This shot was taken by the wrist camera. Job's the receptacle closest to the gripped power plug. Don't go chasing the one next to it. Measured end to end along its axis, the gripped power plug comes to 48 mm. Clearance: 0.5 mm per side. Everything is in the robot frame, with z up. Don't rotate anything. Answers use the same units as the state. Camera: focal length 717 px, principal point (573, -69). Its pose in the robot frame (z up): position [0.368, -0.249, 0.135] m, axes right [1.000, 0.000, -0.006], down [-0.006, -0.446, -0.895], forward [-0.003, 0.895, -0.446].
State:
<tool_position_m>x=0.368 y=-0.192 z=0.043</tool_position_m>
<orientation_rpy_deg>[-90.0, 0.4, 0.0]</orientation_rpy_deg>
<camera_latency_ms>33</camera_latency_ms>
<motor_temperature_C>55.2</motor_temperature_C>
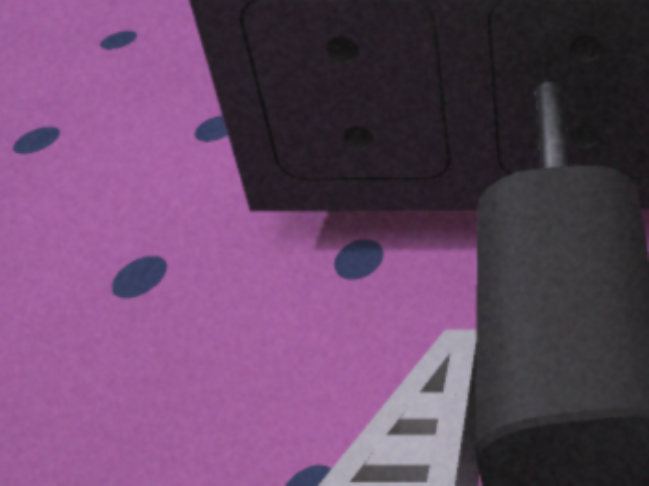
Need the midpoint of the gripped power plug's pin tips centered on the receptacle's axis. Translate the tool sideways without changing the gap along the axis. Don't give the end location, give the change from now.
x=0.006 y=0.000 z=0.003
